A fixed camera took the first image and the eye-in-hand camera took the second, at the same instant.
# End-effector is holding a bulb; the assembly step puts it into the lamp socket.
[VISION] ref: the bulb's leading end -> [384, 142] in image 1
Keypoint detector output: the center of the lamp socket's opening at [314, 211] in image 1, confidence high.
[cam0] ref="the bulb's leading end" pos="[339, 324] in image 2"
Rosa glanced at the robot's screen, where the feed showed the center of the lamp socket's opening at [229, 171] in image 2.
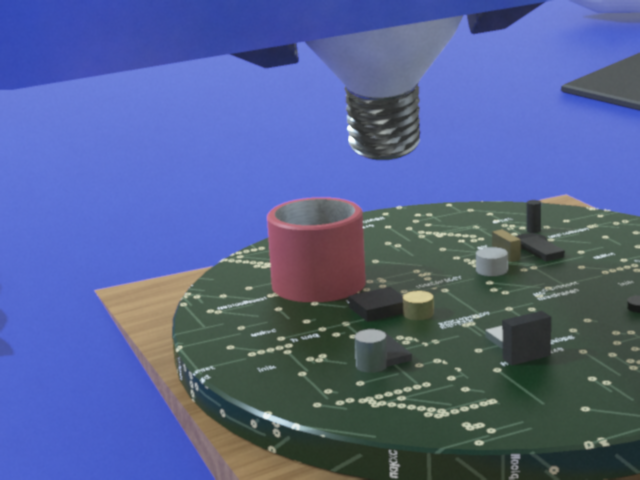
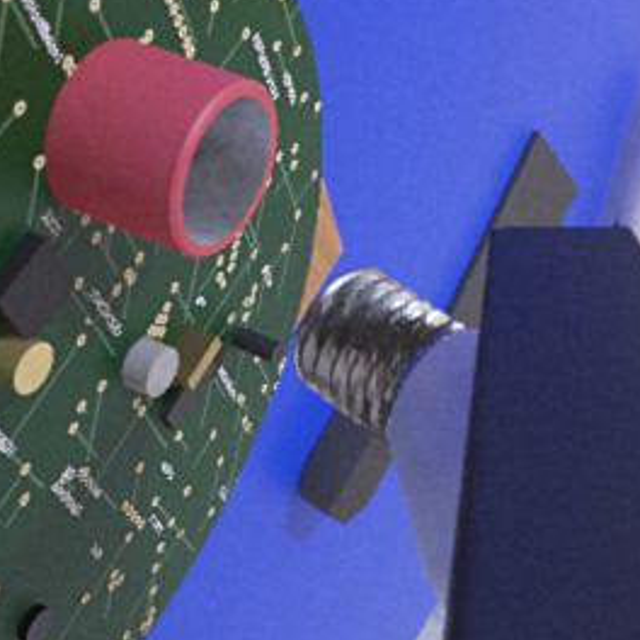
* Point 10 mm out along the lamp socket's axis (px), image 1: [311, 162]
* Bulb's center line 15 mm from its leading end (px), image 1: [381, 72]
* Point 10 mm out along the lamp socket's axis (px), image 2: [316, 203]
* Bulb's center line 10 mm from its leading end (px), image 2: [409, 373]
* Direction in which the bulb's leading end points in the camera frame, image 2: [-0.73, -0.43, 0.53]
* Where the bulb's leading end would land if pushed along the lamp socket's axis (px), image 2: [231, 280]
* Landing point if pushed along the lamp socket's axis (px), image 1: [387, 207]
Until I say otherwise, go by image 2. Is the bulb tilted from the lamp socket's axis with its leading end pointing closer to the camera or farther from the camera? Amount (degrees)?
14° farther
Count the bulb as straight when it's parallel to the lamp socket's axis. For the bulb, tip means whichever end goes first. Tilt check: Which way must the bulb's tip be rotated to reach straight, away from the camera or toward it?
The tip must be rotated 14° toward the camera.
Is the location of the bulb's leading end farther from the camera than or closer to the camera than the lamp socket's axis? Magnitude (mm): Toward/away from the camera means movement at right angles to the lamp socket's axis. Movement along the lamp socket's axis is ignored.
9.5 mm farther
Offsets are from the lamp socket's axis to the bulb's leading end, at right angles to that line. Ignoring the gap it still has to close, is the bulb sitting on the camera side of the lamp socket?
No
